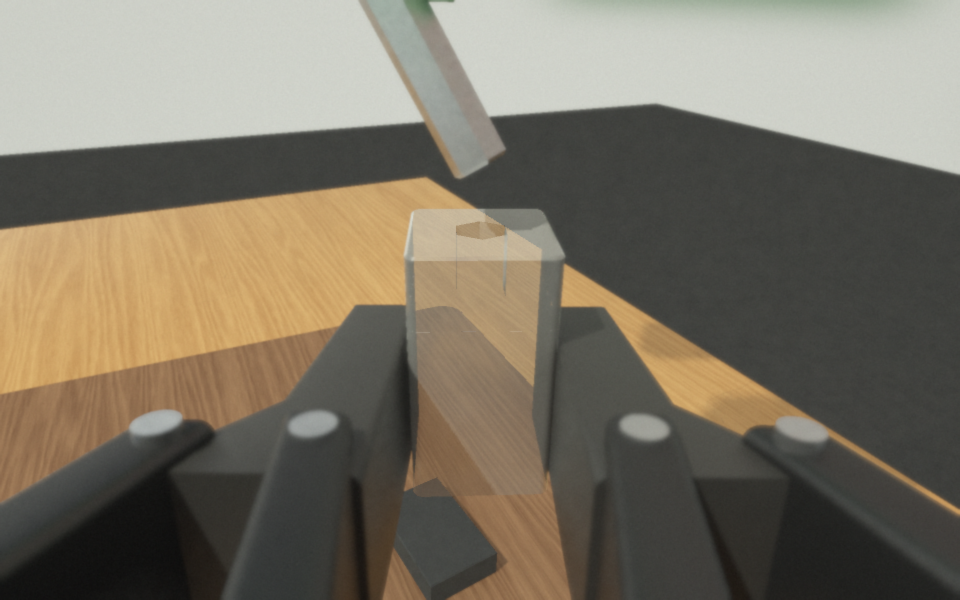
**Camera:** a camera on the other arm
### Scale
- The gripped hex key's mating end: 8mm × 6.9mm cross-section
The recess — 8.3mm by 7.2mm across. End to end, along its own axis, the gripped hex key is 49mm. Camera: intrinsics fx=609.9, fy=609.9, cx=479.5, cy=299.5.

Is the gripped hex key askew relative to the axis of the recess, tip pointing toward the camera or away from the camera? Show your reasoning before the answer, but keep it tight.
If it were straight, the gripped hex key would be seen about 77° from end-on
It's seen about 89° from end-on
Its rear end leans 89 - 77 = 12° away from the camera, so its tip points toward the camera
Answer: toward
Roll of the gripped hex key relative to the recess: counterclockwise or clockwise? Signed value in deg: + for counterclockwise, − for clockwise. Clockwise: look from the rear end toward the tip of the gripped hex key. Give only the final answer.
16
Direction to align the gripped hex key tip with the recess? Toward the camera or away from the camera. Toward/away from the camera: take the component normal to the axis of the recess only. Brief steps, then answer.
Tip at (481, 166), recess at (481, 230)
Gap along the axis ≈ 9.5 mm
Pushed straight in, it lands at (480, 233)
Its miss has a component of 3.7 px toward the camera
Scale that way ≈ 2.26 px/mm
Offset = 3.7 / 2.26 = 1.6 mm
Answer: away
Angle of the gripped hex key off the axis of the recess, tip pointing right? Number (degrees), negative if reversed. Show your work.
Tip at (481, 166)
20 mm back along its center line: (406, 26)
If it were straight, that would be at (484, 1)
The difference has a component of 79.6 px left
At about 8.05 px/mm, that's 79.6 / 8.05 = 9.9 mm
Its rear end leans asin(9.9 / 20) = 30° that way, so its tip points right
Answer: 30
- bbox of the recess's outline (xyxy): [456, 221, 507, 239]
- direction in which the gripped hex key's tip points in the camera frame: [0.48, 0.85, 0.21]
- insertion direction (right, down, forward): [-0.01, 0.91, 0.42]
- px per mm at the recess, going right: 7.0
